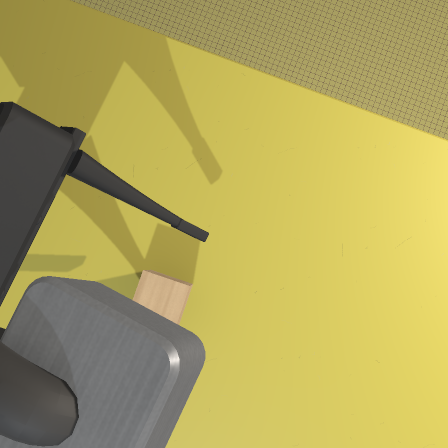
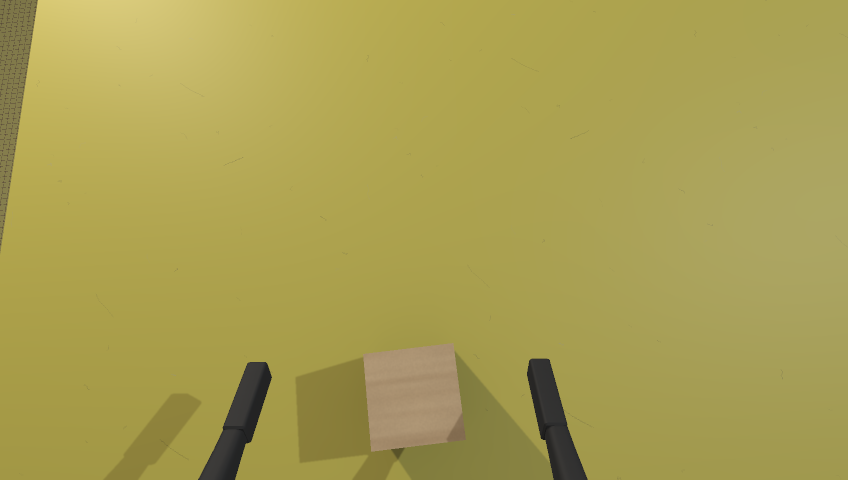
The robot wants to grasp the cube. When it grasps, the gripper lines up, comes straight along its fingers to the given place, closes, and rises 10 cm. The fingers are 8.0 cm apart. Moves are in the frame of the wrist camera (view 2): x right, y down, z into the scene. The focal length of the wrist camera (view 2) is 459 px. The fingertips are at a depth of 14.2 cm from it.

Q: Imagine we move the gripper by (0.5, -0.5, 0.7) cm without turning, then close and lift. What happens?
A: The fingers miss it, and close on air.
